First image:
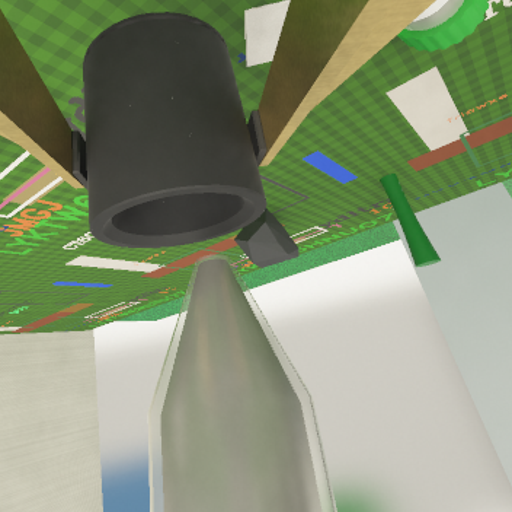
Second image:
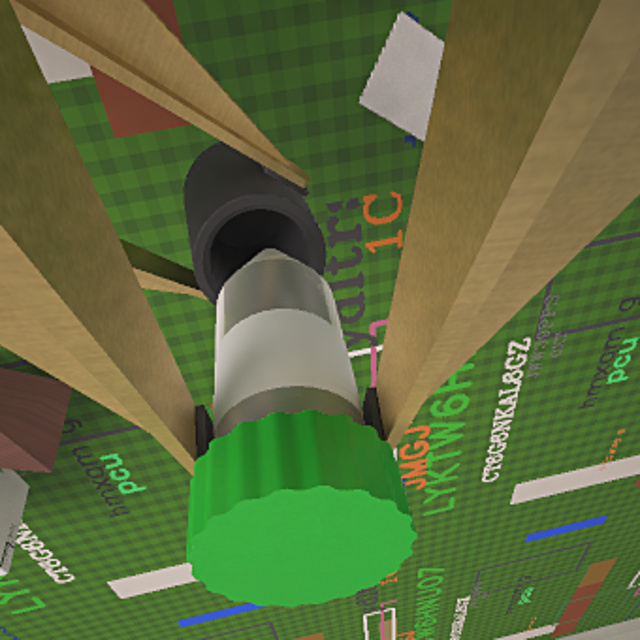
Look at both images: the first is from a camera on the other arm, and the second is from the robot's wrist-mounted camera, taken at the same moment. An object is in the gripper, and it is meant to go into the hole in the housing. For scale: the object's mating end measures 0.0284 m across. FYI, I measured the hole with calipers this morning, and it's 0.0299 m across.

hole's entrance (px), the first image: (180, 223)
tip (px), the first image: (212, 260)
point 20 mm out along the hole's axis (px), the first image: (194, 318)
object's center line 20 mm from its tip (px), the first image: (225, 368)
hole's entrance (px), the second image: (261, 263)
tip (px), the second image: (270, 260)
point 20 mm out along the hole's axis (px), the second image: (273, 301)
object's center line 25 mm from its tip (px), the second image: (276, 313)
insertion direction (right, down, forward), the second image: [-0.23, -0.73, 0.64]
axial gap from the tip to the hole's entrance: 9.6 mm
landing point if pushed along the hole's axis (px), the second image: (264, 244)
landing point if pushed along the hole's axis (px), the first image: (205, 216)

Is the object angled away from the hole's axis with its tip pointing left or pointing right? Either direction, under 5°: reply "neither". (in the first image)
neither

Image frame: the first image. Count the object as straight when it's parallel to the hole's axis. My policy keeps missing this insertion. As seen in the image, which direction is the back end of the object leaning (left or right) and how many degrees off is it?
Left, 4 degrees

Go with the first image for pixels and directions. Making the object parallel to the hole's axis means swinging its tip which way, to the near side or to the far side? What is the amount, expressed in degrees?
near side, 6°

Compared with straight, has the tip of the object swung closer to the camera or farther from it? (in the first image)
farther

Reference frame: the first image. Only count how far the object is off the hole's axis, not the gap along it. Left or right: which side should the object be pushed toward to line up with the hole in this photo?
left

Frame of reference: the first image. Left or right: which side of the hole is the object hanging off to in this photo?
right

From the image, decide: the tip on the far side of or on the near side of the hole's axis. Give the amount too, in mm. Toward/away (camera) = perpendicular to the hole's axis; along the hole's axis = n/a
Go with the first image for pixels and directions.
near side, 1.9 mm

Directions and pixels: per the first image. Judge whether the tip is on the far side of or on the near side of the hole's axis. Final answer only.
near side

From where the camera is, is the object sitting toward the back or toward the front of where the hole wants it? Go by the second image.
front

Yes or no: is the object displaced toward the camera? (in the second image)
Yes
